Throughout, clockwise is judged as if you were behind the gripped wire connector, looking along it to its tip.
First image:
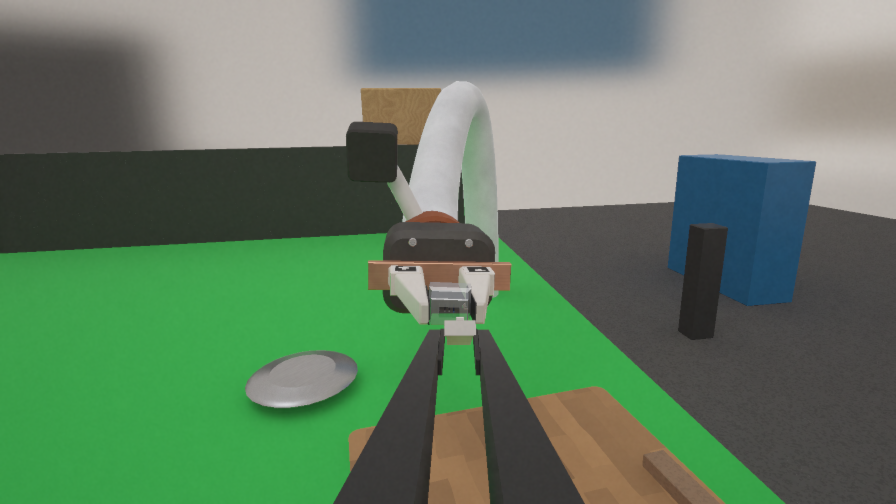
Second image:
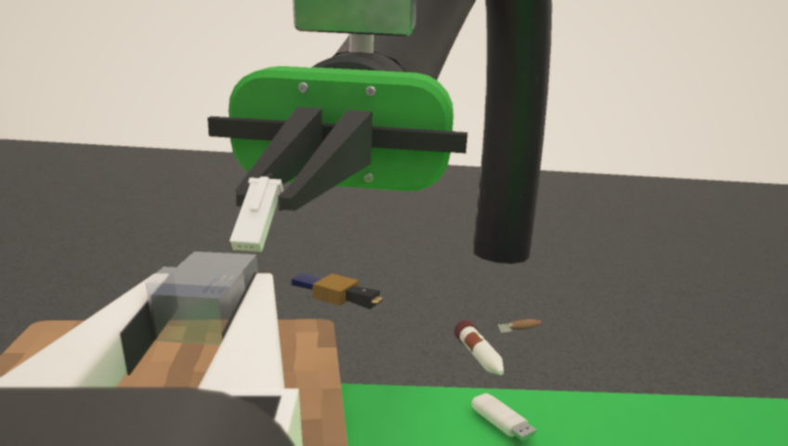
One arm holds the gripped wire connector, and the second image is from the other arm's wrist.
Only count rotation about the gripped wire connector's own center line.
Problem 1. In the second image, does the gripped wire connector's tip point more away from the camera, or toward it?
toward
